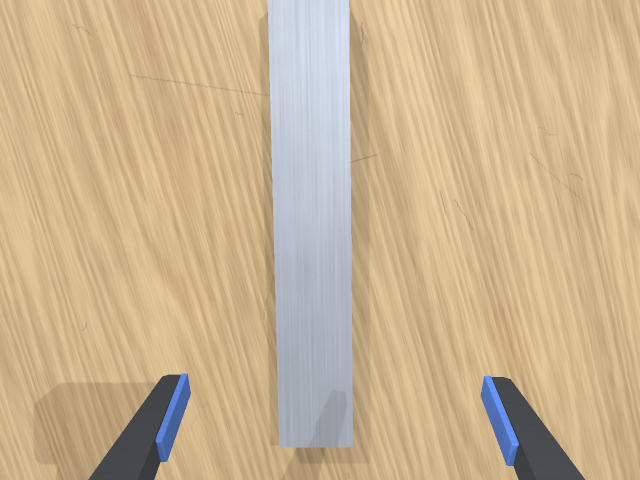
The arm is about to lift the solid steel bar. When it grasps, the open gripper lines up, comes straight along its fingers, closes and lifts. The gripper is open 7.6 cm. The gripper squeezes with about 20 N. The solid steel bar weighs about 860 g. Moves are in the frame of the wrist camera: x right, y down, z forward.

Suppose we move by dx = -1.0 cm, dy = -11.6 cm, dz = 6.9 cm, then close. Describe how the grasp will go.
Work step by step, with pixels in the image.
Open fingertips: (210, 44) and (401, 43)
Their height above the table: 3.5 cm
Way in: clear.
Between the pads: nothing. They close 2.0 cm short of it.
Answer: The fingers miss it, and close on air.

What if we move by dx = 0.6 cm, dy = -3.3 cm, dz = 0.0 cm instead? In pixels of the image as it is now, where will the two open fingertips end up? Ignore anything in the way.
(213, 255) and (505, 255)

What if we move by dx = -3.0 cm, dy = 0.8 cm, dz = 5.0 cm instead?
(142, 364) and (352, 365)

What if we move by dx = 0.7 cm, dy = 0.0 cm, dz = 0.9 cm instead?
(222, 373) and (496, 375)

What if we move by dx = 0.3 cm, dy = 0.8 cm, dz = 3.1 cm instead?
(223, 380) and (458, 382)
